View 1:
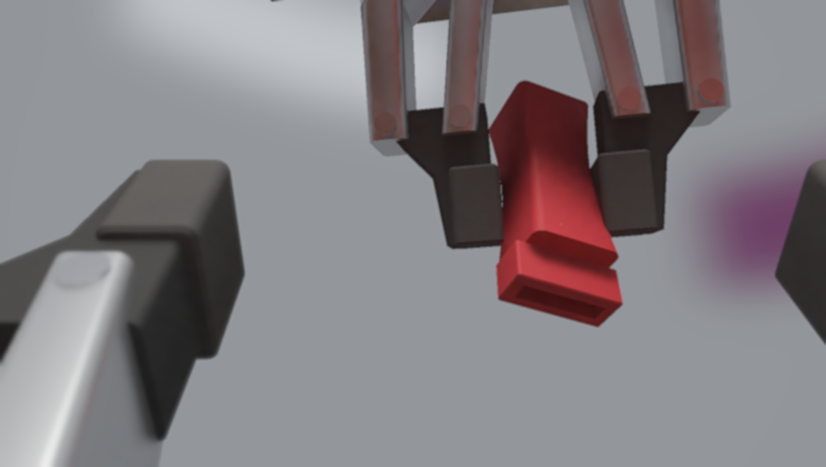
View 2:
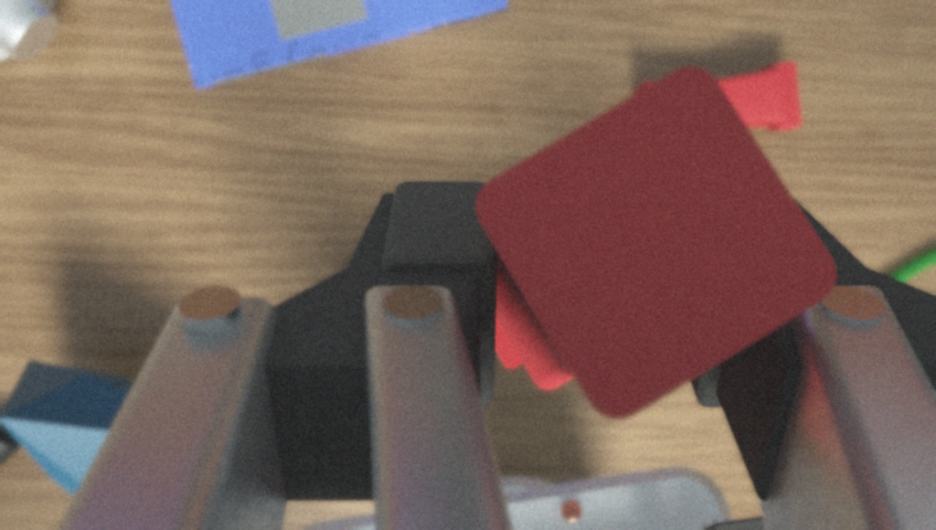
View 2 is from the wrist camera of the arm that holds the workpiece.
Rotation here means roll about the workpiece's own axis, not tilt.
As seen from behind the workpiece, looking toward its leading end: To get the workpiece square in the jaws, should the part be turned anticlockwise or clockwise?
Clockwise
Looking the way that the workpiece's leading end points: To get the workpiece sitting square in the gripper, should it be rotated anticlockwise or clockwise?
Clockwise
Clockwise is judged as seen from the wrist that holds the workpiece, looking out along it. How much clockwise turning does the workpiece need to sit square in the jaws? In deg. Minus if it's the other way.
31
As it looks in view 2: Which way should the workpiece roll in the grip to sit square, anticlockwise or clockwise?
Clockwise
